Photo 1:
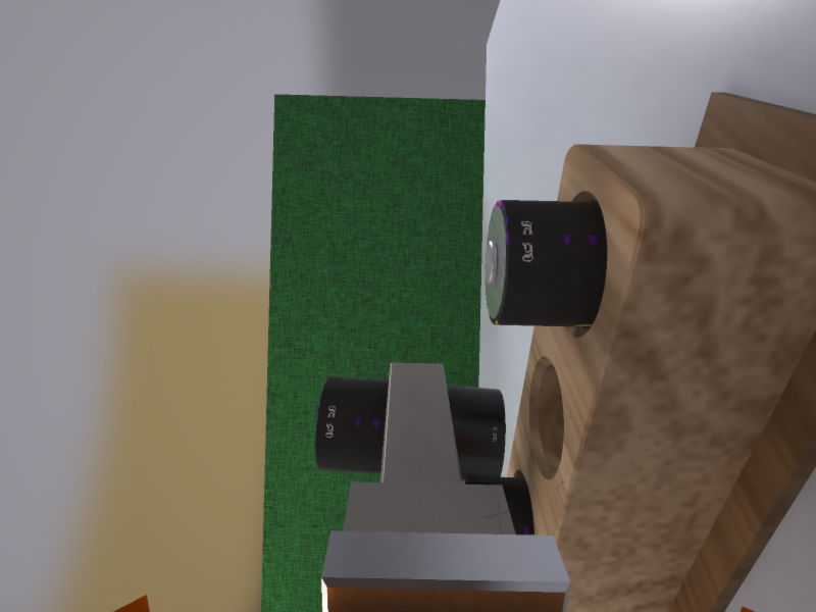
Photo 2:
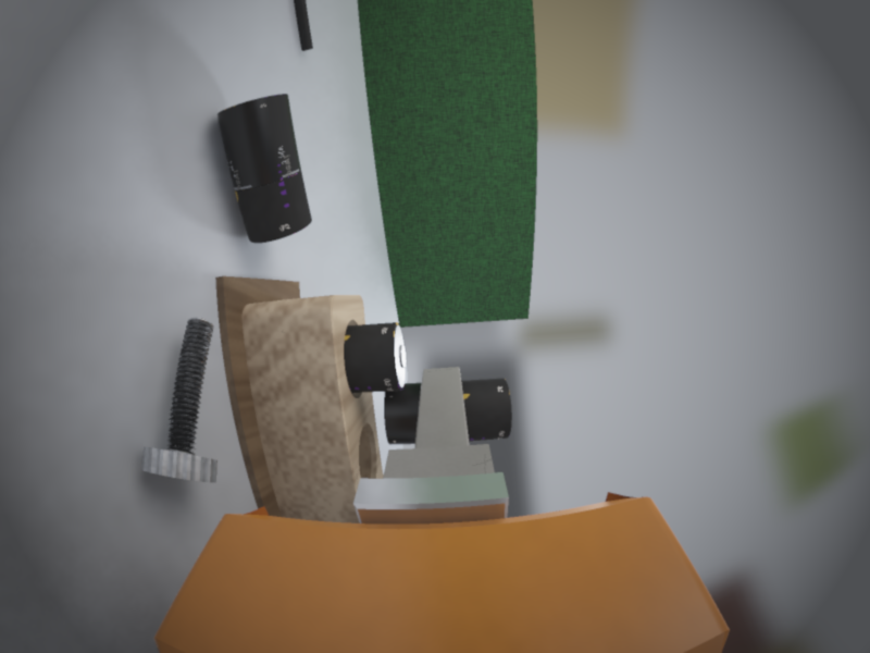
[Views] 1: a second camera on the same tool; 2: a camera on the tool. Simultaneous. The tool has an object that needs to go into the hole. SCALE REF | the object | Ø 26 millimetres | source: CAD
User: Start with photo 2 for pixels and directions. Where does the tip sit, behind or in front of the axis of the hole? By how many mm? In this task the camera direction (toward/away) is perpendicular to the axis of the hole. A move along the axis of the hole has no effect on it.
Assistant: 2.5 mm behind
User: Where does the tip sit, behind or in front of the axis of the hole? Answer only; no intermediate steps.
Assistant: Behind
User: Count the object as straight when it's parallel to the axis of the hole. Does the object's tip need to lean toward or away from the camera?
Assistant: It needs to lean away from the camera.
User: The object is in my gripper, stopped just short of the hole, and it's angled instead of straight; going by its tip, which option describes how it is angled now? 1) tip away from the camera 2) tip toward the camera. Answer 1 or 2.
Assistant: 2
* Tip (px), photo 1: [497, 435]
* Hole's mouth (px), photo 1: [544, 416]
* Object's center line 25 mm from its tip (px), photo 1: [410, 428]
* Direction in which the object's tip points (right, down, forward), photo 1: [1.00, 0.07, -0.02]
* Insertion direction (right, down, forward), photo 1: [1.00, 0.02, 0.01]
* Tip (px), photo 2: [387, 414]
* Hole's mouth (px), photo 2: [368, 458]
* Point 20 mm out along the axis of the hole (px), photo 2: [416, 457]
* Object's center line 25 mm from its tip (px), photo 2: [447, 412]
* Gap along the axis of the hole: 8.5 mm
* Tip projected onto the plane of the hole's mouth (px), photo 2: [368, 415]
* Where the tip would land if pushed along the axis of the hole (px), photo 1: [527, 435]
